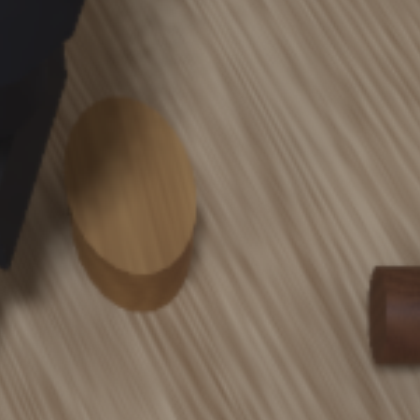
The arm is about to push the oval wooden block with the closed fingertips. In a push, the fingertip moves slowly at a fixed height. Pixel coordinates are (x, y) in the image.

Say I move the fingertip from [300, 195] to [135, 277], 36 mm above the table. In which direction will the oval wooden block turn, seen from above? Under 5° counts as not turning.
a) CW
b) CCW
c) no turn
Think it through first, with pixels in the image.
In the image, it goes mostly left.
The center of mass is at [130, 206]. Projected to the push's height, it's at [130, 192].
The push's line passes below the center of mass.
Pushing left, below the center of mass, turns it clockwise.
Answer: a
